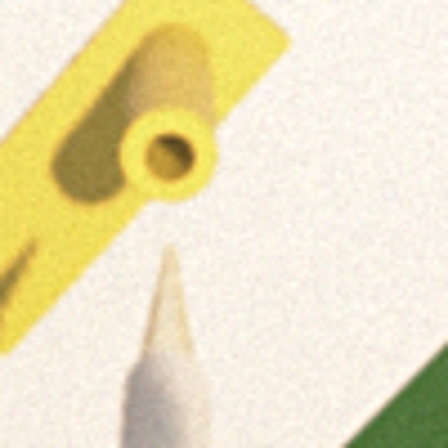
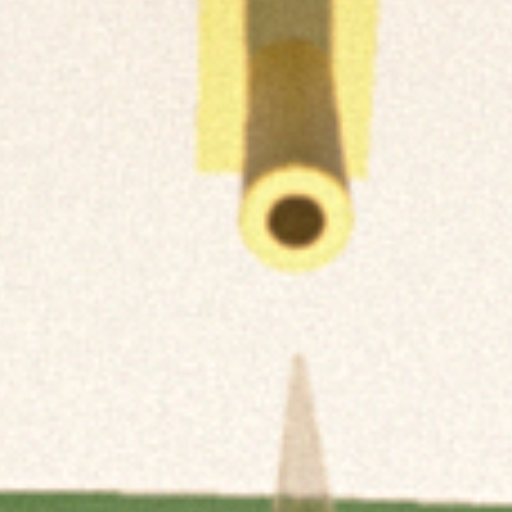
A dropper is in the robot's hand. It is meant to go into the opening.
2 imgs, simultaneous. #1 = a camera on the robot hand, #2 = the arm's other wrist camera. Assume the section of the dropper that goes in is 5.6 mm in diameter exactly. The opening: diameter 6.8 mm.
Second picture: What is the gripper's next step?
It's lined up and straight, so push it straight in.

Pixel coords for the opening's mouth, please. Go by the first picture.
(169, 157)

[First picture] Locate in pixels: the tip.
(170, 247)

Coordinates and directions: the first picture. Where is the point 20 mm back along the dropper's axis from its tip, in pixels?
(168, 316)

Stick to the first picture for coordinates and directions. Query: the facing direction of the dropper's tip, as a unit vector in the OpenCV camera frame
[0.07, -0.21, 0.97]

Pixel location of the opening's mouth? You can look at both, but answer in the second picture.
(296, 221)

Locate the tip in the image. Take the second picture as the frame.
(298, 358)

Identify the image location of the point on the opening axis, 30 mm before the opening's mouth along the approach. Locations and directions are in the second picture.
(301, 335)

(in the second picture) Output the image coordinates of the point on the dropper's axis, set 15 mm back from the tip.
(300, 438)

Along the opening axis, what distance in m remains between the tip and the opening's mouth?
0.0346 m

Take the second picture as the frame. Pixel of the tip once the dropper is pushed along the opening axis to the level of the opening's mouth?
(293, 222)

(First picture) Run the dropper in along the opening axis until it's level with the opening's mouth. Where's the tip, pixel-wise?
(172, 157)
